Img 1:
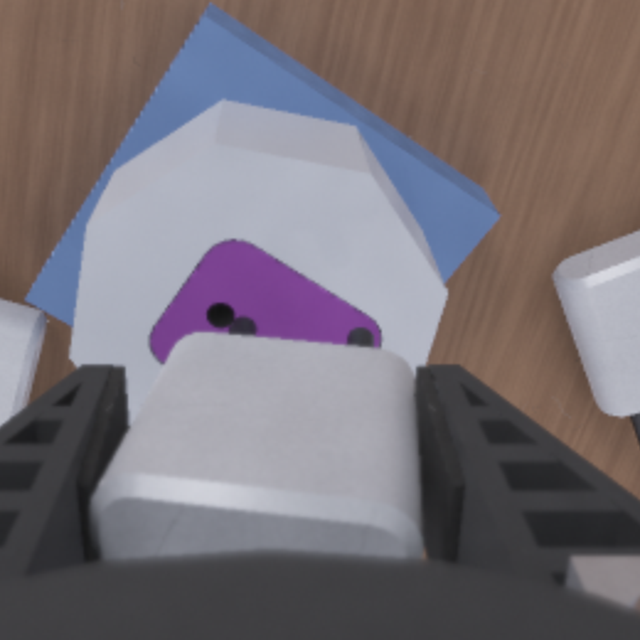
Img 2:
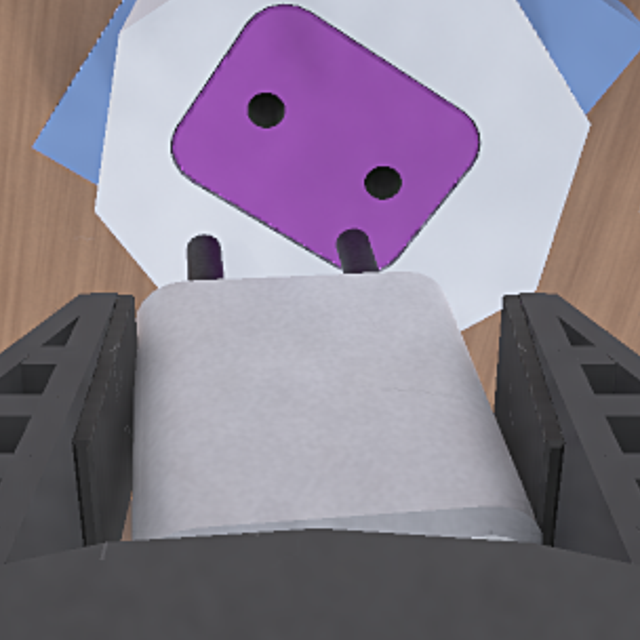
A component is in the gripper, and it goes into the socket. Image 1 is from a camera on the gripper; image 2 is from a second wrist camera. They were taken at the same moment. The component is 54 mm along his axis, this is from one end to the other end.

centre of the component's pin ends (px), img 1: [302, 332]
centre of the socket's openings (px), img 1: [265, 341]
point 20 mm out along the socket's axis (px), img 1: [264, 405]
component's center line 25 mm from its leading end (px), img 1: [283, 410]
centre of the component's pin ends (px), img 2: [278, 243]
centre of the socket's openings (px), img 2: [325, 147]
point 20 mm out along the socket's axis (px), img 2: [326, 215]
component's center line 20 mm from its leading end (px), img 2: [296, 340]
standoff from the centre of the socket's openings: 0.0116 m
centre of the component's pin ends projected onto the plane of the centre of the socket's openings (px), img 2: [281, 202]
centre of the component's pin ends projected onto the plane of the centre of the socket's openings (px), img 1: [300, 299]
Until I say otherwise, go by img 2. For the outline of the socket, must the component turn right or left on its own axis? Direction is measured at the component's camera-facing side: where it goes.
right
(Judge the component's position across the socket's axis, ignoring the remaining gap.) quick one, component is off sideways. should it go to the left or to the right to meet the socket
to the right
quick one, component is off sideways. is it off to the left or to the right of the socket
to the left
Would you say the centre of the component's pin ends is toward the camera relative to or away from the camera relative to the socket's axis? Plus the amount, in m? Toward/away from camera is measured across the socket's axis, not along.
away, 0.0086 m
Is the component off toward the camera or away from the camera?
away from the camera
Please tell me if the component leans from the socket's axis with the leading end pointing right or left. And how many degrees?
left, 8°
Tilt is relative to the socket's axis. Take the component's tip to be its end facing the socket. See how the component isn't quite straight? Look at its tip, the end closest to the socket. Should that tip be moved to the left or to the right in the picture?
Right
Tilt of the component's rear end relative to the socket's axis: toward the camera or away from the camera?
away
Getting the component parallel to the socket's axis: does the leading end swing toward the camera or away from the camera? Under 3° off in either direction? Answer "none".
away
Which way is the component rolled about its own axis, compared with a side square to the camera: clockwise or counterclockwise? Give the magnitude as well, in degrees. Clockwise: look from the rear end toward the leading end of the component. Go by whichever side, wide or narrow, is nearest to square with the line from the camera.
clockwise, 10°
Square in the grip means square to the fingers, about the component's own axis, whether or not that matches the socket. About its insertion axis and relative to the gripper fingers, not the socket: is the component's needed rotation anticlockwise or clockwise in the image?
anticlockwise
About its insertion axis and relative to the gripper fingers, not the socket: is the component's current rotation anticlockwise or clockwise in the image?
clockwise
